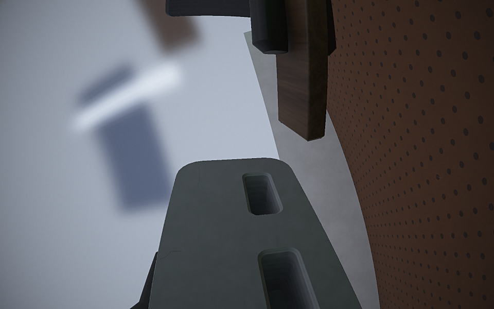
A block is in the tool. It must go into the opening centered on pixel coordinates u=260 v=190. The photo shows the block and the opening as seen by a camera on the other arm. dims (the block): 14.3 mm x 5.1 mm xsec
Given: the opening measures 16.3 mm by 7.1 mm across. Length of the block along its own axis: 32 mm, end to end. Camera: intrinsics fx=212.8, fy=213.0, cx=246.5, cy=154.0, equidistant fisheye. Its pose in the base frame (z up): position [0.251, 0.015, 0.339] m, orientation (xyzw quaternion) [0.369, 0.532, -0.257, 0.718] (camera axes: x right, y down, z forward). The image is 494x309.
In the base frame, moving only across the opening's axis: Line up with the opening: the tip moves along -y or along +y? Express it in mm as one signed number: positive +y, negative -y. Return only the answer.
4.0
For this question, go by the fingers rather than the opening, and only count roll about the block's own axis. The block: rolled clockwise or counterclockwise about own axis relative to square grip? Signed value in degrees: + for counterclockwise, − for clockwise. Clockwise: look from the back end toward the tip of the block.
0
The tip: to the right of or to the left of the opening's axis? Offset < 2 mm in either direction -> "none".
Right
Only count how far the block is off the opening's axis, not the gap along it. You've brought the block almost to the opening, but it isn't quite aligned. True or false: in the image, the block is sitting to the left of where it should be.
False
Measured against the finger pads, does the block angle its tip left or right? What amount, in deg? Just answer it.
Right, 5°
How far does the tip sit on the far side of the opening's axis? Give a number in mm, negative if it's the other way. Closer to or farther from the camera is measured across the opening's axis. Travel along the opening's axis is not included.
5.9
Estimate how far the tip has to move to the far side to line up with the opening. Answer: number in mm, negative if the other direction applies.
-5.9
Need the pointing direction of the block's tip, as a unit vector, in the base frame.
[0.97, 0.12, 0.23]
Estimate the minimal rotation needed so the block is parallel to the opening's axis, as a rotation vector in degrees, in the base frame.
[0, -5, 1]
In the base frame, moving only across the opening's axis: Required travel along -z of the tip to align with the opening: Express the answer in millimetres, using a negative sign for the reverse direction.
-8.7
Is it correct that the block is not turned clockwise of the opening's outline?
Yes
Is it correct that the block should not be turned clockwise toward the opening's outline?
No
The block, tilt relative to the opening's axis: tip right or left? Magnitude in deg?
Right, 5°
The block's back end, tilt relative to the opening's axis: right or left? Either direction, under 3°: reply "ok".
Left
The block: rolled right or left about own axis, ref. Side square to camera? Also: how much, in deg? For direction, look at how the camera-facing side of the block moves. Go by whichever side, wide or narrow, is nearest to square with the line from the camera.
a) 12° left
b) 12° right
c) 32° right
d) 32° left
c
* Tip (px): x=299, y=129
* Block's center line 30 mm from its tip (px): x=296, y=3
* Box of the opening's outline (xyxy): [243, 172, 281, 213]
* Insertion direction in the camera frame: [-0.01, 0.88, 0.48]
